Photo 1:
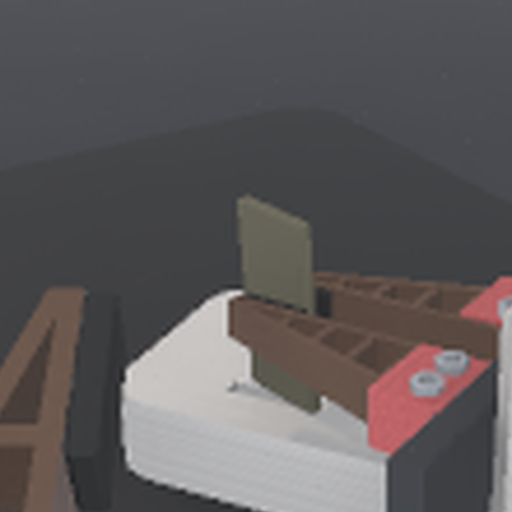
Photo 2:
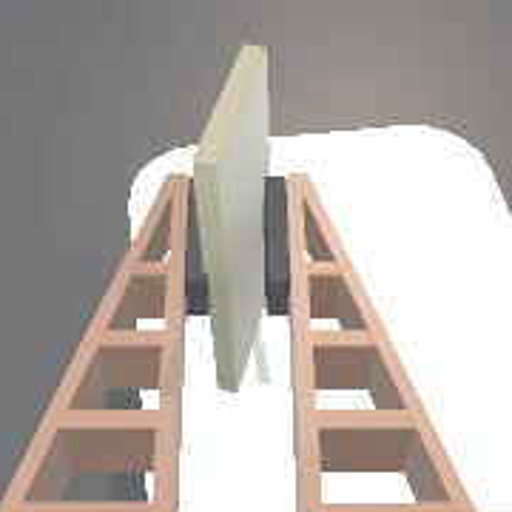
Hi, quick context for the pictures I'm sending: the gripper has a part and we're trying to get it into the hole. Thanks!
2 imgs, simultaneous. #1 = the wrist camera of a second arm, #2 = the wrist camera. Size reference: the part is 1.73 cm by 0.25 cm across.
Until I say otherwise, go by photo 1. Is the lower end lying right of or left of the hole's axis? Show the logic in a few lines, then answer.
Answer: Lower end at [286, 396], hole at [274, 395]
Gap along the axis ≈ 0.3 mm
Pushed straight in, it lands at [286, 397]
Its miss has a component of 11.6 px right
Scale that way ≈ 5.27 px/mm
Offset = 11.6 / 5.27 = 2.2 mm
Final answer: right

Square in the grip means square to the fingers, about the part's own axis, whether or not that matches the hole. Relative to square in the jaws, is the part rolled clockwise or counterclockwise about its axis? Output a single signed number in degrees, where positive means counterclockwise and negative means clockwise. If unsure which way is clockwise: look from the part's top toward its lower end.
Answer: -16

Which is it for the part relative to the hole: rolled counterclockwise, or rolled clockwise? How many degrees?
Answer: 24 degrees clockwise

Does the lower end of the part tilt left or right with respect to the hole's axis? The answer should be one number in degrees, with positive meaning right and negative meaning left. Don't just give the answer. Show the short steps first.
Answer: Lower end at [286, 396]
30 mm back along its center line: [276, 257]
If it were straight, that would be at [283, 255]
The difference has a component of 7.3 px left
At about 5.54 px/mm, that's 7.3 / 5.54 = 1.3 mm
Its top leans asin(1.3 / 30) = 2° that way, so its lower end points right
Final answer: 2

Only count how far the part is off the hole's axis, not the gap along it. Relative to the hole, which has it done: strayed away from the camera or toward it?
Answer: toward

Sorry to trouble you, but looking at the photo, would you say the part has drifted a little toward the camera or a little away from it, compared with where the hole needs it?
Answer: toward
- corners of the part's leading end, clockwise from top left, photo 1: [252, 382], [262, 377], [321, 411], [311, 416]
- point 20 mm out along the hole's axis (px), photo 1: [272, 302]
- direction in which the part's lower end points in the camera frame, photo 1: [0.05, 0.91, 0.42]
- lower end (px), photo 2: [247, 332]
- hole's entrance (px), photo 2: [243, 317]
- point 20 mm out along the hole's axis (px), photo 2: [244, 216]
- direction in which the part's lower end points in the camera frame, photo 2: [0.05, 0.73, 0.68]
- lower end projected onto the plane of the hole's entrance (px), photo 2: [247, 334]
